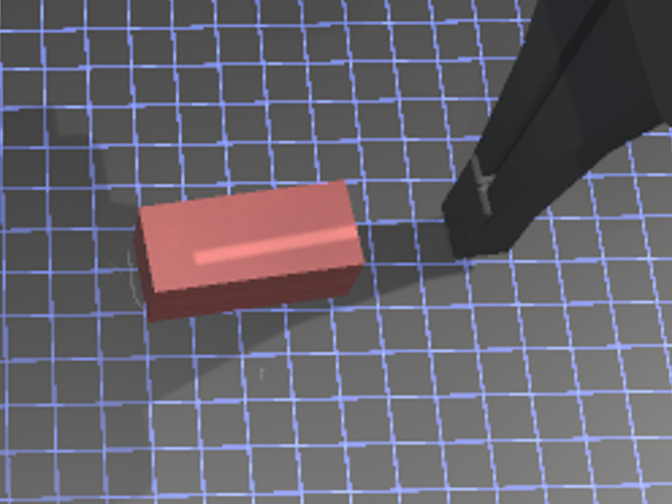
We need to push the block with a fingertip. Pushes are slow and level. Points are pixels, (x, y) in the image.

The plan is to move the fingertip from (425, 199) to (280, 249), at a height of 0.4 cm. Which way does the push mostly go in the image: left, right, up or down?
left

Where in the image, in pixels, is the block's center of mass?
(245, 252)

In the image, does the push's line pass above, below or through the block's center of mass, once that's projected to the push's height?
Through it

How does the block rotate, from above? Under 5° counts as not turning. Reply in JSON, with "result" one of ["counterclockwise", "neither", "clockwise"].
{"result": "neither"}
